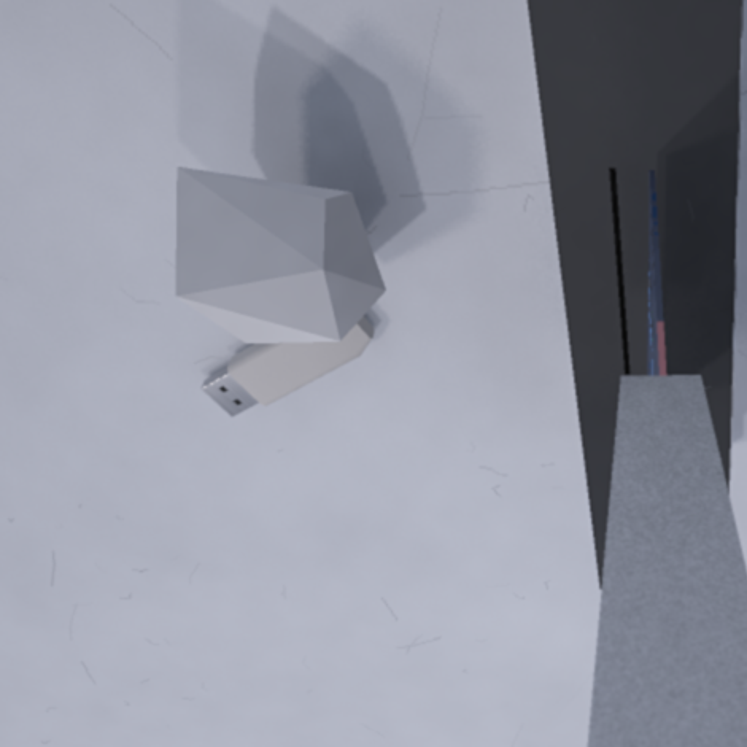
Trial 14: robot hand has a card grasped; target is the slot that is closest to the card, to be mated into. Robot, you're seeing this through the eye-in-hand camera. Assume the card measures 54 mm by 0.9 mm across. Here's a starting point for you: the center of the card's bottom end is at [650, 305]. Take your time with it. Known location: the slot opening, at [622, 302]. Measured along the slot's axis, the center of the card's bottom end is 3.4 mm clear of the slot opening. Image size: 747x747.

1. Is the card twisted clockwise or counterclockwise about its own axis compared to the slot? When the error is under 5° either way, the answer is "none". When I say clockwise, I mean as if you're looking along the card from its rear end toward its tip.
none
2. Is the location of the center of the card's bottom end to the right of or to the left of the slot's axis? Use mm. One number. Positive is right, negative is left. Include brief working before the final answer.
Tip at [650, 305], slot at [622, 302]
Gap along the axis ≈ 3.4 mm
Pushed straight in, it lands at [650, 296]
Its miss has a component of 28.0 px right
Scale that way ≈ 5.1 px/mm
Offset = 28.0 / 5.1 = 5.5 mm
Final answer: 5.5
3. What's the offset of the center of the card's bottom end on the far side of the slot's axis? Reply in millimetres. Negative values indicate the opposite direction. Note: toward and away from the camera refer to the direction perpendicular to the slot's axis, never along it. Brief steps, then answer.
Tip at [650, 305], slot at [622, 302]
Gap along the axis ≈ 3.4 mm
Pushed straight in, it lands at [650, 296]
Its miss has a component of 5.3 px to the near side
Scale that way ≈ 4.46 px/mm
Offset = 5.3 / 4.46 = 1.2 mm
Final answer: -1.2
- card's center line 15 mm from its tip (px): [652, 351]
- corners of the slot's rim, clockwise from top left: [609, 173], [616, 173], [632, 407], [627, 407]
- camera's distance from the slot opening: 19.8 cm
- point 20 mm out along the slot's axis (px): [622, 363]
